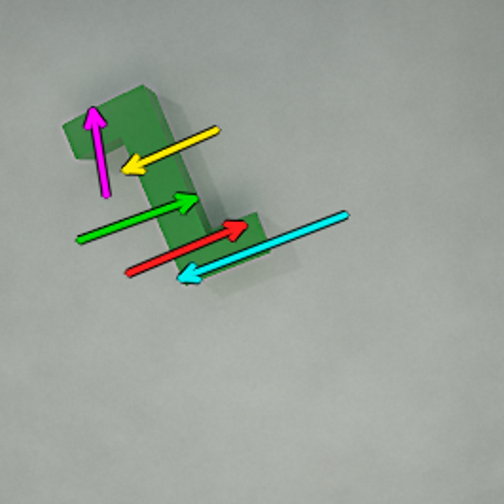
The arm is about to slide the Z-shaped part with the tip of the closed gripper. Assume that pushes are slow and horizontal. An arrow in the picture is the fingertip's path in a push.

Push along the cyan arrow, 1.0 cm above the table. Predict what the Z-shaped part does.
It slides, and turns clockwise by about 40° (seen from above).
